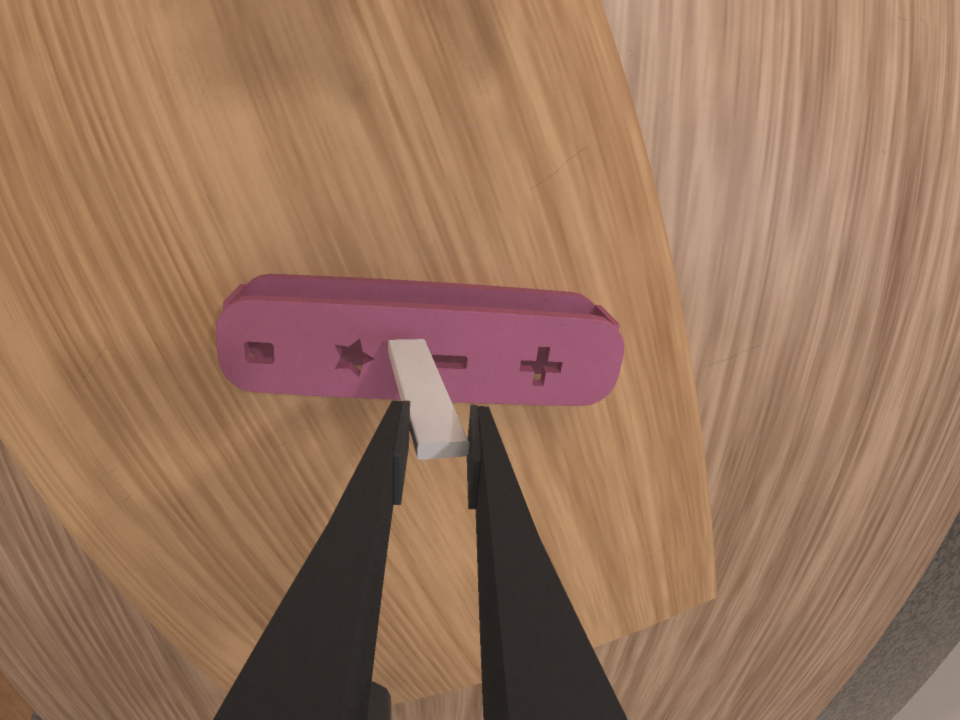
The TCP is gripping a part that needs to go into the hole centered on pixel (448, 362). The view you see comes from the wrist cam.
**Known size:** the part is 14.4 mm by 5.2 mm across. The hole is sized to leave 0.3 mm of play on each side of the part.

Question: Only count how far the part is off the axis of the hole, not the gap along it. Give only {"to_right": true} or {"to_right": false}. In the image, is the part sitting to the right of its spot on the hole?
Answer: {"to_right": false}
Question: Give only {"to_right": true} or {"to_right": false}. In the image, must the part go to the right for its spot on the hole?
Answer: {"to_right": true}
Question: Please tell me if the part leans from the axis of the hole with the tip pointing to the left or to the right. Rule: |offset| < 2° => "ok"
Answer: left
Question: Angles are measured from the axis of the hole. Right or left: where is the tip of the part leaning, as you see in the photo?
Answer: left
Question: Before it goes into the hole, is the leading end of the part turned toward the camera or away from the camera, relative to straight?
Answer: toward
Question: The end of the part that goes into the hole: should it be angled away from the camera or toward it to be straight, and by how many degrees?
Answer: Away from the camera, 2°
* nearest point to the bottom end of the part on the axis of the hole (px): (449, 369)
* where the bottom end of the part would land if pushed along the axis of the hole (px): (406, 339)
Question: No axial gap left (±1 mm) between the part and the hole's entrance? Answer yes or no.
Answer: no
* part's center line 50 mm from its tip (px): (429, 412)
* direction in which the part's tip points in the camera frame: [-0.26, -0.42, 0.87]
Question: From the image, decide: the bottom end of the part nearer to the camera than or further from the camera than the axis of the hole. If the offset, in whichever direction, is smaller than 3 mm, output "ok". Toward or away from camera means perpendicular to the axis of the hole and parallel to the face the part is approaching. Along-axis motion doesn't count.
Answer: nearer
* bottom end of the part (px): (406, 345)
